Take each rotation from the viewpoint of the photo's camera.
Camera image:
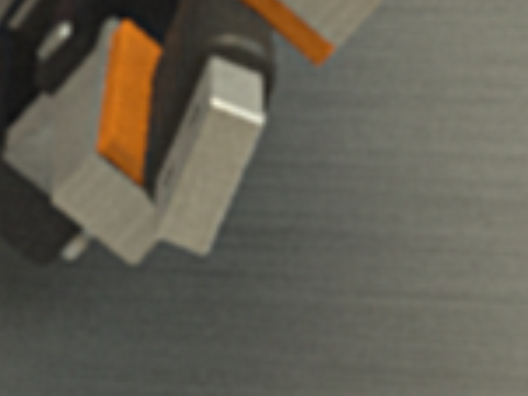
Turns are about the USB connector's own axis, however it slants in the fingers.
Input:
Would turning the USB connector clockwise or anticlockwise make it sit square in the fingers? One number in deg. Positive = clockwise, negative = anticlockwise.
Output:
19

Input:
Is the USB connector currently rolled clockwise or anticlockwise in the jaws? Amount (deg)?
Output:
Anticlockwise, 19°
